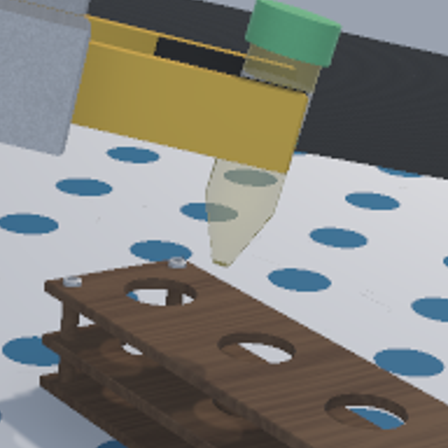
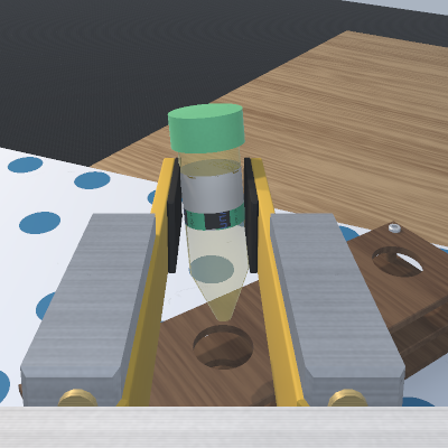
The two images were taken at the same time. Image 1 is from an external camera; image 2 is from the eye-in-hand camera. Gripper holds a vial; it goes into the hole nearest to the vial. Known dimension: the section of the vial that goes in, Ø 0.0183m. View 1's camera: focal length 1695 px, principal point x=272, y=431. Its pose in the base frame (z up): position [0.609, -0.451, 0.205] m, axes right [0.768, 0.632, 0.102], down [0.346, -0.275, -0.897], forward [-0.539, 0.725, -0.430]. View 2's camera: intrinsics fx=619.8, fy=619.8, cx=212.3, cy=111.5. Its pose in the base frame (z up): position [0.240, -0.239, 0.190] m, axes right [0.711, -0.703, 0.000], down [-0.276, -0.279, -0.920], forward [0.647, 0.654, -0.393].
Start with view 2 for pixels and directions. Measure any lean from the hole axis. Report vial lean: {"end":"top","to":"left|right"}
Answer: {"end":"top","to":"left"}
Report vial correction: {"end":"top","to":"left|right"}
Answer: {"end":"top","to":"right"}
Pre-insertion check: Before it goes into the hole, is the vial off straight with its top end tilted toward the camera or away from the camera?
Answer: Its top end is tilted 12° away from the camera.
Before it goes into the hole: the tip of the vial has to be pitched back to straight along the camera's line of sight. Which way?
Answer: Away from the lens
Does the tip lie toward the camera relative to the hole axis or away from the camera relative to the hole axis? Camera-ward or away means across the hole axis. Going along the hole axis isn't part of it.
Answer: Toward
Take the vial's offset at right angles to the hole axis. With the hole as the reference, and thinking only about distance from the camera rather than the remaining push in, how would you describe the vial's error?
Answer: Closer to the camera than the target
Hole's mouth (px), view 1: x=256, y=347
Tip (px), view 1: x=220, y=263
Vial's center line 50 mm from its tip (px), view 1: x=279, y=75
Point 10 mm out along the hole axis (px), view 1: x=260, y=312
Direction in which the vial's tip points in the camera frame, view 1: [-0.30, 0.90, 0.31]
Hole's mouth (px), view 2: x=223, y=346
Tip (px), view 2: x=223, y=317
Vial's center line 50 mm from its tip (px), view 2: x=209, y=163
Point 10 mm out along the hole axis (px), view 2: x=223, y=323
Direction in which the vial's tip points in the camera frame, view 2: [0.09, 0.98, 0.19]
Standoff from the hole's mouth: 22.7 mm
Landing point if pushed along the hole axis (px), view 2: x=223, y=372
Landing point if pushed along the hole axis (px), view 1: x=212, y=344
